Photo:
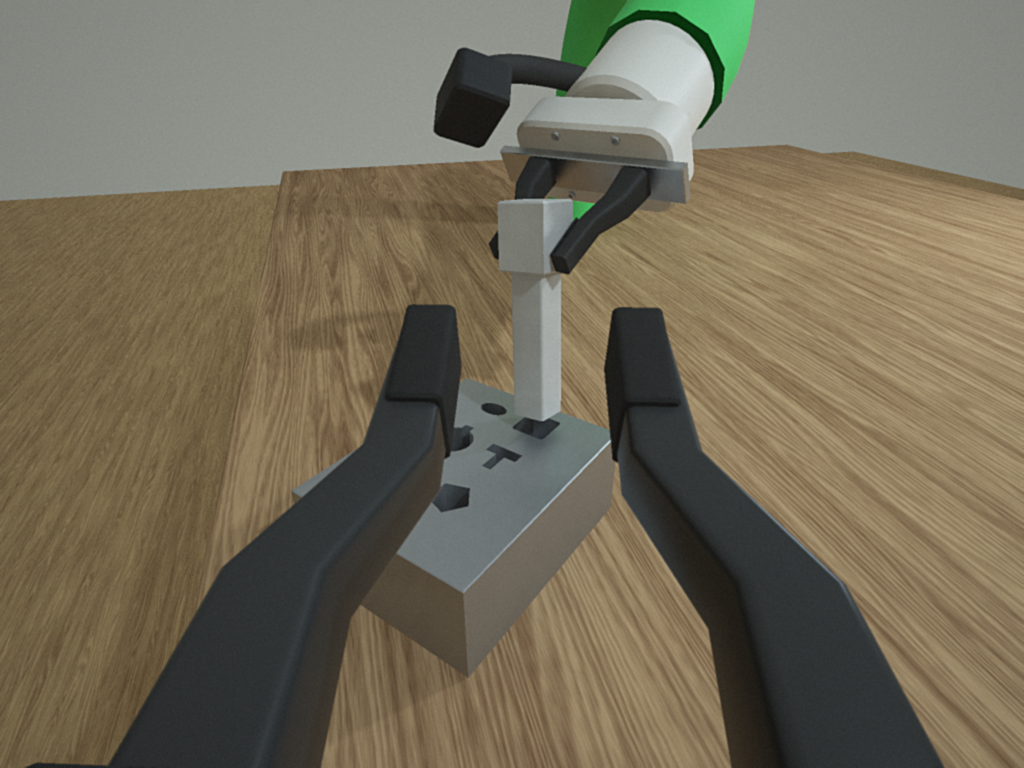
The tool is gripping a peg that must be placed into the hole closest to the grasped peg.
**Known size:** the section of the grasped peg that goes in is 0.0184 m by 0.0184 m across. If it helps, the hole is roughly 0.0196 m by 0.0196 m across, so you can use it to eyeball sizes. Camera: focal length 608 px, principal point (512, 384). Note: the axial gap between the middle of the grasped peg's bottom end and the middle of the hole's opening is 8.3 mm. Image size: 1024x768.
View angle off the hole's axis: 56 deg
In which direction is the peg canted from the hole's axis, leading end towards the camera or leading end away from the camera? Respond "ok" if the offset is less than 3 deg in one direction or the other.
Towards
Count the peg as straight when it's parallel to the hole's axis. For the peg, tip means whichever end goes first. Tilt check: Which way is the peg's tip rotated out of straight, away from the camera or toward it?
The tip is rotated 11° toward the camera.
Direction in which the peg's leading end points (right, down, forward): [0.02, 0.95, 0.33]
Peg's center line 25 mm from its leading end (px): (537, 367)
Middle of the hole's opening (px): (536, 425)
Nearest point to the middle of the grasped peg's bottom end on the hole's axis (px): (536, 412)
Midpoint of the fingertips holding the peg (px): (528, 258)
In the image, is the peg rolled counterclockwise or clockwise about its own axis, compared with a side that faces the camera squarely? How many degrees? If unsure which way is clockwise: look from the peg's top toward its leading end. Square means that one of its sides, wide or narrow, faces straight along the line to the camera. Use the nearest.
Clockwise, 34 deg
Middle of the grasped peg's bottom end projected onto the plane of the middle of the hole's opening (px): (537, 425)
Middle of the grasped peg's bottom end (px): (537, 412)
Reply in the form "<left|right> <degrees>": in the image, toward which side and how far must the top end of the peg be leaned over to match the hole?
right 2
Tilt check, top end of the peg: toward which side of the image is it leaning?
Left
